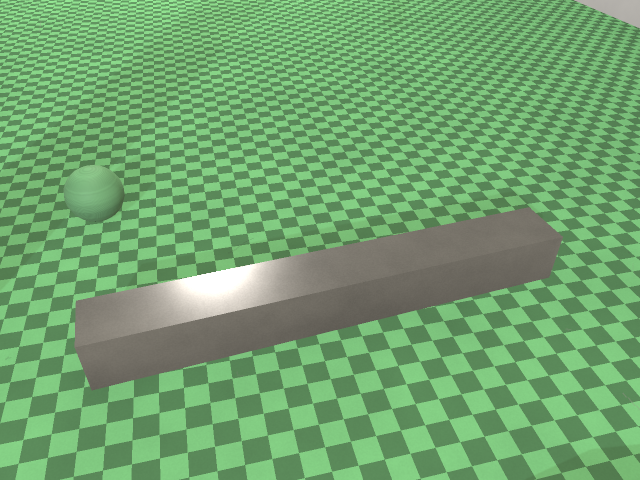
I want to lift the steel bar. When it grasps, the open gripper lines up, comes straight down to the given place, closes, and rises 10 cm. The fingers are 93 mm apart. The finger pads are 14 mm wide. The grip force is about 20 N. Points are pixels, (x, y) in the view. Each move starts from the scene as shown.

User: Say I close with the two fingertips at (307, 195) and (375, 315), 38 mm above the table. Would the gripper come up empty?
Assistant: Yes

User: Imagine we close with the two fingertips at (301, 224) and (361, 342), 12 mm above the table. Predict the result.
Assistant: It's held firmly, and lifts cleanly.

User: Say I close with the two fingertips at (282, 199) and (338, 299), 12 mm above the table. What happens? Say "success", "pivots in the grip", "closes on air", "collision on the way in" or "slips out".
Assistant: collision on the way in

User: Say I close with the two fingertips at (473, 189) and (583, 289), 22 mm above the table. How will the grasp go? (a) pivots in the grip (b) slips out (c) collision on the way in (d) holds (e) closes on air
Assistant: a

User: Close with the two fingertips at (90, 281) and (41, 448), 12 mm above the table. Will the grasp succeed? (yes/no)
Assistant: no

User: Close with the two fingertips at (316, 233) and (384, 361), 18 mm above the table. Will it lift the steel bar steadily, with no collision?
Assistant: Yes.
